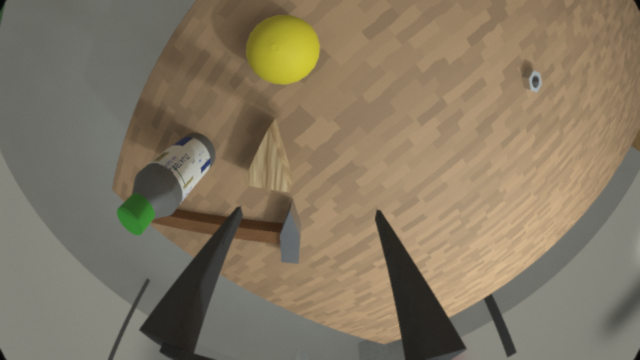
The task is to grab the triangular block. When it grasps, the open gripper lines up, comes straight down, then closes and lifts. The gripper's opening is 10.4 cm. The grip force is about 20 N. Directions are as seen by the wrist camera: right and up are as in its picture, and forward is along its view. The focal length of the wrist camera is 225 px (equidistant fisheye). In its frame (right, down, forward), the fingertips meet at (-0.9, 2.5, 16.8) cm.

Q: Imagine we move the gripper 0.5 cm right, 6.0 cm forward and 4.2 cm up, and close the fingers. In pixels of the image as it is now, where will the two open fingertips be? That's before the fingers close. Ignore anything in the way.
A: (266, 163) and (366, 165)

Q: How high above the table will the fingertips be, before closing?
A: 1.5 cm

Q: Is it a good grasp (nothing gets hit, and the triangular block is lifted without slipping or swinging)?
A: No

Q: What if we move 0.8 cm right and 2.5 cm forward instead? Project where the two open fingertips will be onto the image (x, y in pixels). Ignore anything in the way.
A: (259, 207) and (377, 209)

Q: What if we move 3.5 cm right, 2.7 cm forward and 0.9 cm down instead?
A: (290, 217) and (404, 218)

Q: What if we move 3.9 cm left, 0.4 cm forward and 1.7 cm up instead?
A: (201, 188) and (325, 192)

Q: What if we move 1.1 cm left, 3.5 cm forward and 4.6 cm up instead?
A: (243, 157) and (355, 158)

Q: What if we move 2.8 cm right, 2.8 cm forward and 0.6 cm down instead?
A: (282, 214) and (397, 215)

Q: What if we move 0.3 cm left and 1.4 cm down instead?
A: (238, 227) and (370, 231)

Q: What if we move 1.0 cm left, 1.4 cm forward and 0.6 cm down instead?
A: (236, 214) and (359, 218)
